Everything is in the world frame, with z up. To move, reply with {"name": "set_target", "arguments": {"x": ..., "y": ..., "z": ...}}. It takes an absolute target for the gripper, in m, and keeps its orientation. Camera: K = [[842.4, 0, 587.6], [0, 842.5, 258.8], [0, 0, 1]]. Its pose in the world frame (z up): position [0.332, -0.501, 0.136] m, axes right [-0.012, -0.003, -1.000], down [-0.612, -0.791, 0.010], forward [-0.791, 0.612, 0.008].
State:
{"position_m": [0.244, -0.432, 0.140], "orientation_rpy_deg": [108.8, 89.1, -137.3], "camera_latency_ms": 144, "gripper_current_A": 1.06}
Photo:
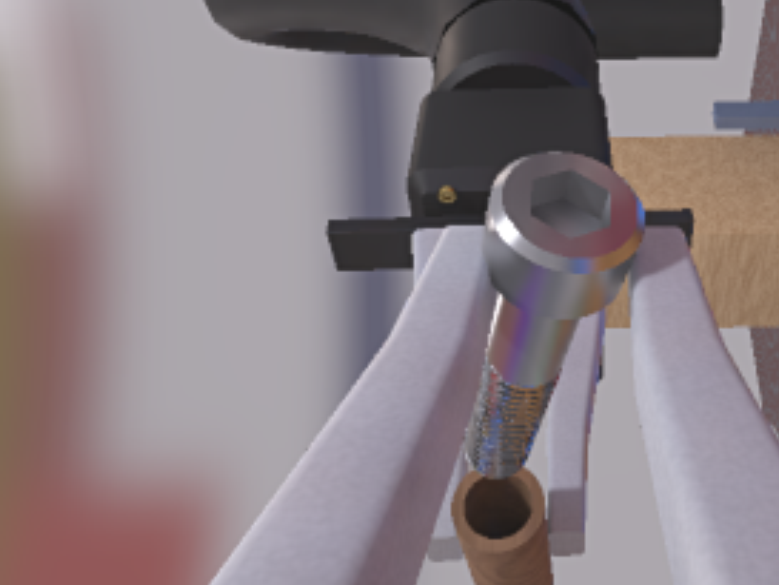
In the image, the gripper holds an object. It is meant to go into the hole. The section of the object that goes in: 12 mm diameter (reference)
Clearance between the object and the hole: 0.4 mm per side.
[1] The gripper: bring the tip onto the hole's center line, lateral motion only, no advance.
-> {"name": "set_target", "arguments": {"x": 0.244, "y": -0.438, "z": 0.140}}
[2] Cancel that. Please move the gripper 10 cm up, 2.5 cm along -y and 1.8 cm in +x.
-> {"name": "set_target", "arguments": {"x": 0.262, "y": -0.457, "z": 0.240}}
